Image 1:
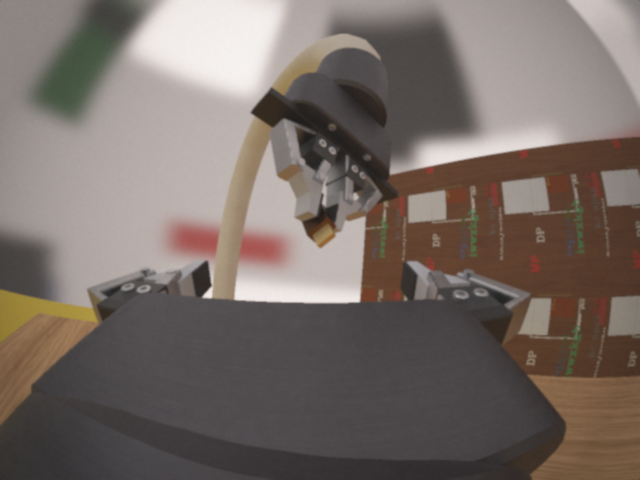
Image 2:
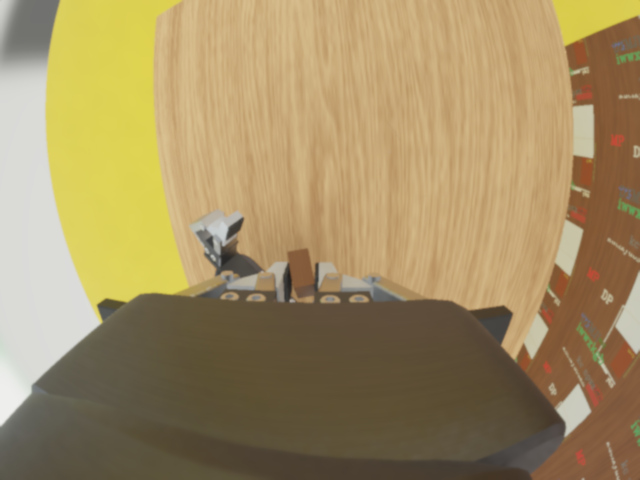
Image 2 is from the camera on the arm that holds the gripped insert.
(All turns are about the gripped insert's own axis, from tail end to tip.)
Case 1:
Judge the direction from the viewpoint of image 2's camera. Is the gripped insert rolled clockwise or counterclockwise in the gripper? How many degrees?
12 degrees counterclockwise

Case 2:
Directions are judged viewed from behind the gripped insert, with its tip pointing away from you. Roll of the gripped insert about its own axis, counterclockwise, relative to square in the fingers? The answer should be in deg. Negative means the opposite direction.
12

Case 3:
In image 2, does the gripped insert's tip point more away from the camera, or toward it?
Away

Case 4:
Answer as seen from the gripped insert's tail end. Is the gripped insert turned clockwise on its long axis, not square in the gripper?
No
